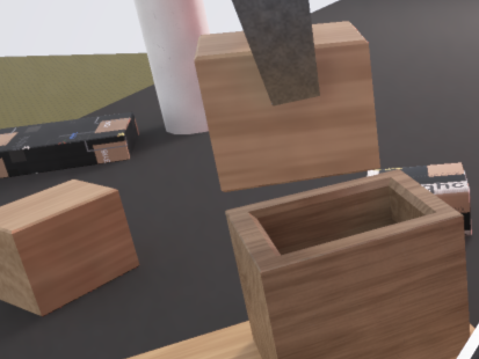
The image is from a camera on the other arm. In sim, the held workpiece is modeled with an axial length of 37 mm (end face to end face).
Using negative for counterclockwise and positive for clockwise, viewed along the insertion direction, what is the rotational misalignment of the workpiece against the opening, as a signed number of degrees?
+12°

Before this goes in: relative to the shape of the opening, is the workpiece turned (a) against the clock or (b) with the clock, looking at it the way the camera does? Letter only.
b

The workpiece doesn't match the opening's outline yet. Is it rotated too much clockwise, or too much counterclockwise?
It's rotated too much clockwise.

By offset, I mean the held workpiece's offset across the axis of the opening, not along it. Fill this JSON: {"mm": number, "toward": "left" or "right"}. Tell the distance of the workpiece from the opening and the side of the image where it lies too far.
{"mm": 9.9, "toward": "left"}

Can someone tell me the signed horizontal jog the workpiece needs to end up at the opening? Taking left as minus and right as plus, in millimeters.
+9.9 mm

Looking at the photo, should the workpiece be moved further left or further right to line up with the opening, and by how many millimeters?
Further right, 9.9 mm

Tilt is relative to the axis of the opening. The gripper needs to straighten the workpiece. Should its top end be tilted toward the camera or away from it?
away

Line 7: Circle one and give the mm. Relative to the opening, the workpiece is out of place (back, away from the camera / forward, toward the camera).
Back, away from the camera, 2.8 mm

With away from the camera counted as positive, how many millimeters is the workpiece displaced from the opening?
2.8 mm
